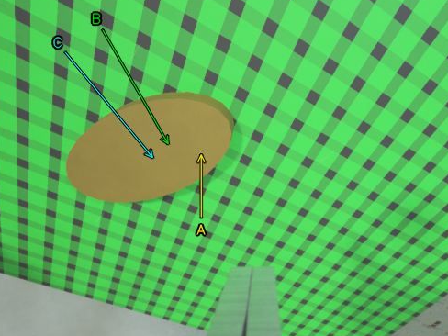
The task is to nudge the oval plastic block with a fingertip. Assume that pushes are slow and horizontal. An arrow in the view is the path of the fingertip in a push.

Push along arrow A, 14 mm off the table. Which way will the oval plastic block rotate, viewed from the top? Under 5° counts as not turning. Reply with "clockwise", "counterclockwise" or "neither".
counterclockwise
